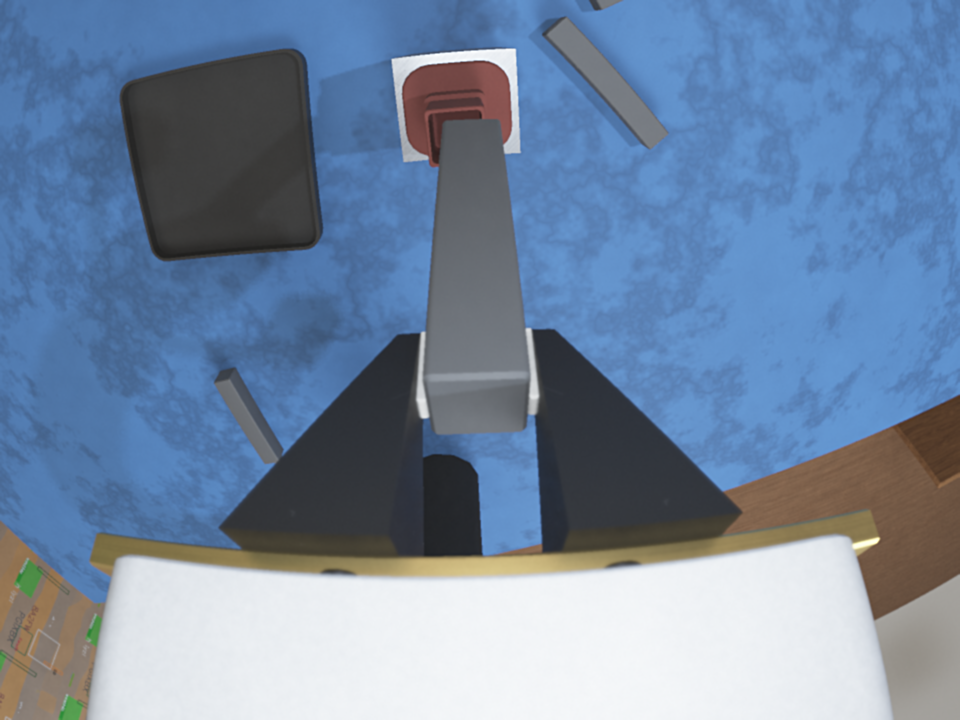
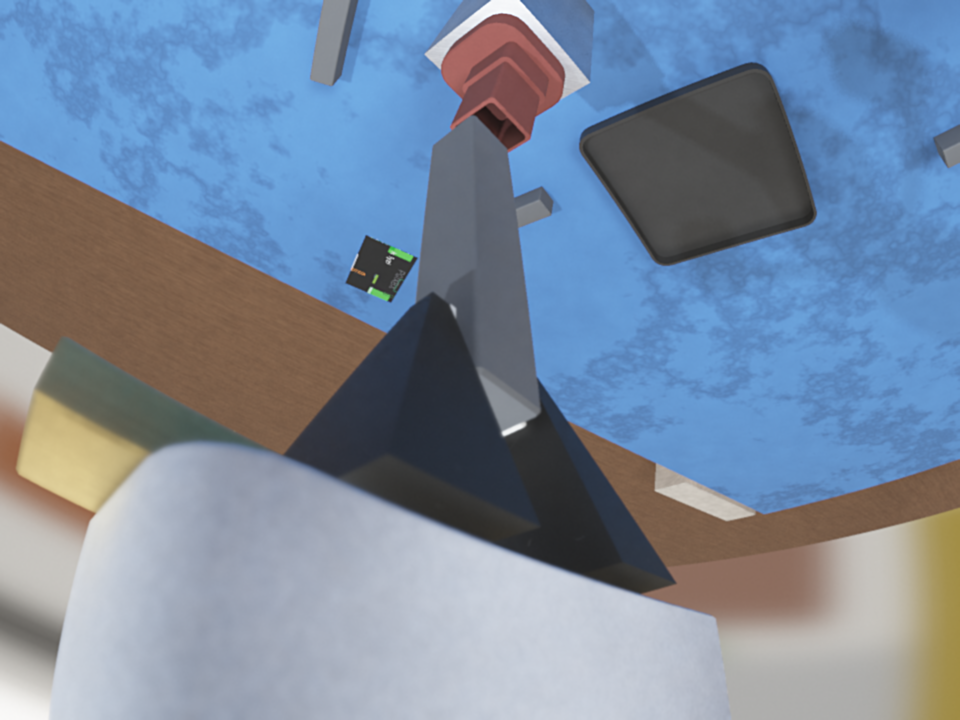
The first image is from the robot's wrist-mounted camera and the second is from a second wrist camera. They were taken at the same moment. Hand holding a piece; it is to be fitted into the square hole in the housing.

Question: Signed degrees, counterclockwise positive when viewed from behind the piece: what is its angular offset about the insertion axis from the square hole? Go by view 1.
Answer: -2
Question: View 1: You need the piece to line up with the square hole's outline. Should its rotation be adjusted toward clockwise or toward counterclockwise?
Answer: It should be adjusted toward counterclockwise.
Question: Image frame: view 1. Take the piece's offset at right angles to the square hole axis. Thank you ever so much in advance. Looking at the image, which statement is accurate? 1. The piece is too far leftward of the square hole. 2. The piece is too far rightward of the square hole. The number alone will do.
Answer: 2
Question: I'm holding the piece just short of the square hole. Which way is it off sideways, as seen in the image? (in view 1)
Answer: Right.
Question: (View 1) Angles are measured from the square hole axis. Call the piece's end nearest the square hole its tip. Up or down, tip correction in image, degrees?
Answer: Down 15°
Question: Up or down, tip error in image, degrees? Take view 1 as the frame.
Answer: Up 15°
